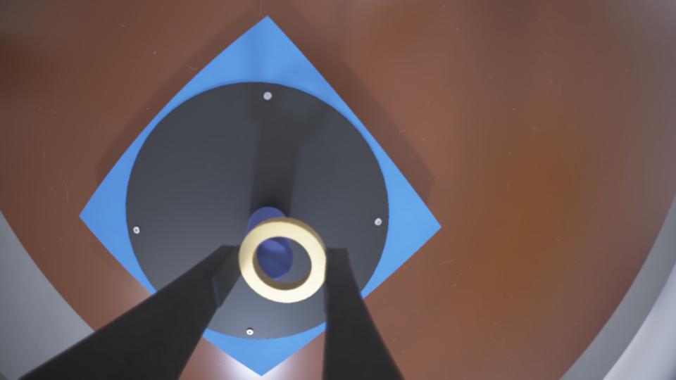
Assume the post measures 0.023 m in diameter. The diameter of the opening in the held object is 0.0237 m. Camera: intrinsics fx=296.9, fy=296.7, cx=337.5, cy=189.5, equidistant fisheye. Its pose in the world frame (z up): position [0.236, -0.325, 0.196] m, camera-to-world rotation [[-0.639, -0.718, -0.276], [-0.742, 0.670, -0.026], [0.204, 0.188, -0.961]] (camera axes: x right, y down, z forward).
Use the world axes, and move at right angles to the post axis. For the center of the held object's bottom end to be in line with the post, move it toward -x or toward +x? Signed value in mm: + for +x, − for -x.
2.8
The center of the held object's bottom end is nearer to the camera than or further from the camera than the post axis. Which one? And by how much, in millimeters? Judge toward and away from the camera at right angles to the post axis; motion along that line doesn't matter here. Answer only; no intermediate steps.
3.4 mm nearer
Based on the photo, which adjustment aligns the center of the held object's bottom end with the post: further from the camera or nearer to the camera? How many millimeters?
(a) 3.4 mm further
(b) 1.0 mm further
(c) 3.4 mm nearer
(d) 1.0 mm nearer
a
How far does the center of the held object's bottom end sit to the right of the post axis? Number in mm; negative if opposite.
7.7
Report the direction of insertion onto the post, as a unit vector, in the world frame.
[0.00, 0.00, -1.00]
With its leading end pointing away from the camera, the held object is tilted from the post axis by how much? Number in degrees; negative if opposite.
-1
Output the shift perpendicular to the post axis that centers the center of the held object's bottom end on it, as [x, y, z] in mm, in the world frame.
[2.8, 7.9, 0.0]
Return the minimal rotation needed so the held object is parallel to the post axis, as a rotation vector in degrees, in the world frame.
[9, -7, 0]
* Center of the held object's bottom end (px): (284, 257)
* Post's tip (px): (266, 260)
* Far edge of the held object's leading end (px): (285, 293)
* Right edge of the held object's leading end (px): (327, 260)
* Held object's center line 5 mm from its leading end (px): (282, 262)
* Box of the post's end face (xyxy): [244, 239, 288, 279]
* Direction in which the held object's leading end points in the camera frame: [0.00, -0.20, 0.98]
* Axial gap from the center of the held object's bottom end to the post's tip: 4.8 mm
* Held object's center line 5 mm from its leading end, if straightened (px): (285, 262)
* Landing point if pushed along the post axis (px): (284, 252)
